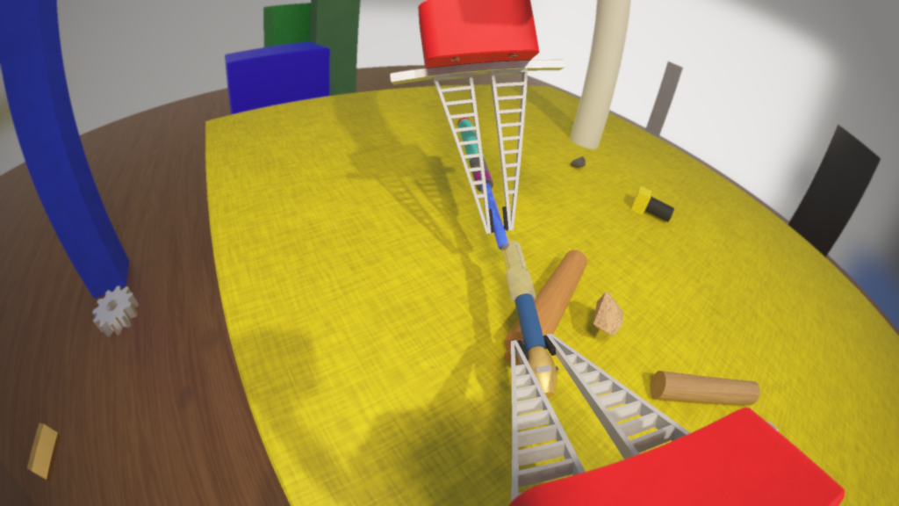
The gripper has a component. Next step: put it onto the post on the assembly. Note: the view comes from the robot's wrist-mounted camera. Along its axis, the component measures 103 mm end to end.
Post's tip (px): (504, 247)
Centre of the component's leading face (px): (510, 247)
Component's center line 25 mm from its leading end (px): (517, 275)
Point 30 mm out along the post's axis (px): (515, 285)
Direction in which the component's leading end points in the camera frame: [-0.04, -0.67, 0.74]
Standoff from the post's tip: 1.0 mm
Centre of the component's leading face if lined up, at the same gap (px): (504, 248)
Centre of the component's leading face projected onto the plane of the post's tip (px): (510, 246)
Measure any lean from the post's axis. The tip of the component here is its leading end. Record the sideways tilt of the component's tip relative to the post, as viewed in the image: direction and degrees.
Right, 2°
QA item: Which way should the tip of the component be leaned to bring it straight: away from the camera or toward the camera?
The tip should be leaned 8° toward the camera.
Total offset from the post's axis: 4.1 mm
